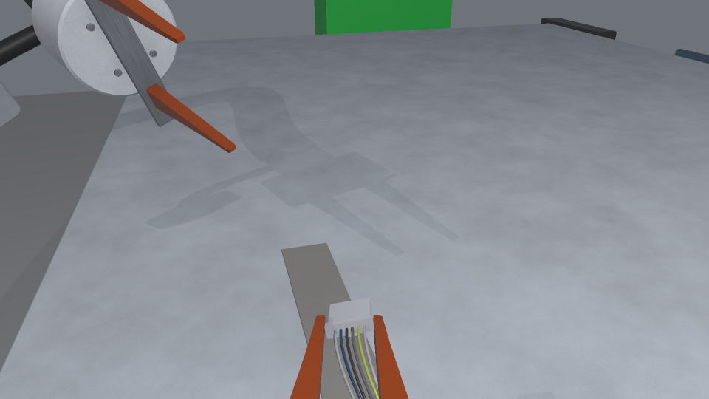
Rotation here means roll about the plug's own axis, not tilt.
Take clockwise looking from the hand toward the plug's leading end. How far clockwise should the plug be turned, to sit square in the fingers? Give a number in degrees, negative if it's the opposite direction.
13
